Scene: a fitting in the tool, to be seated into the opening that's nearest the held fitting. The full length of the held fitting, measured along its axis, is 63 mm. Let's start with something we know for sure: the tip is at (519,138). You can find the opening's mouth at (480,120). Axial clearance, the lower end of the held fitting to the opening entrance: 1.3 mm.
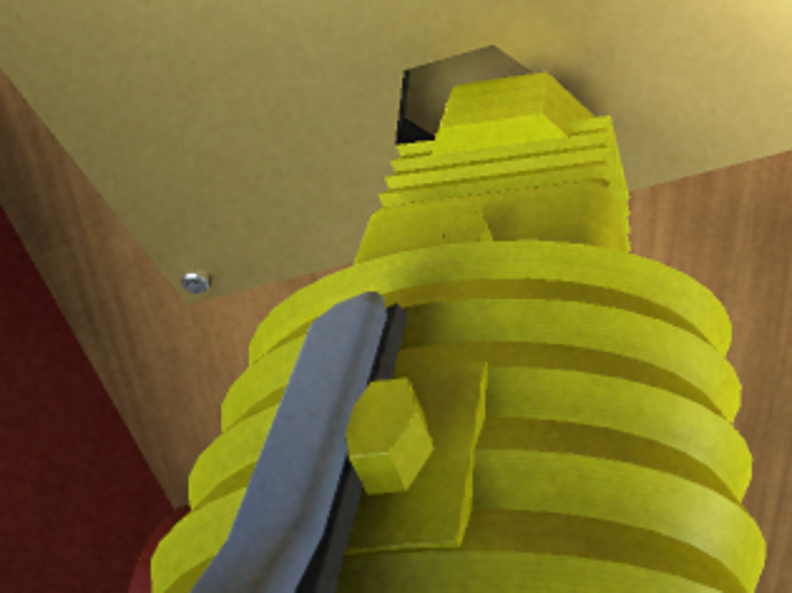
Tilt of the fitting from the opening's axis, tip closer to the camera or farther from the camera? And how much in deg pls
0°
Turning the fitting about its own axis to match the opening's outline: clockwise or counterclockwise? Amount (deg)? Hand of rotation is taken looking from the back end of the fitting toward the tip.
counterclockwise, 8°
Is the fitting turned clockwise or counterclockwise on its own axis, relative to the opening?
clockwise
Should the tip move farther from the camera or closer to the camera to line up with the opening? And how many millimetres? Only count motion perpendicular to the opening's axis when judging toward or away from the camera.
closer, 1 mm
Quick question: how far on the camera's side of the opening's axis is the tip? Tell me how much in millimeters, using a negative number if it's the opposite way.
-1
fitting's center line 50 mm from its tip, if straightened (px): (464,526)
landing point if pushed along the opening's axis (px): (520,132)
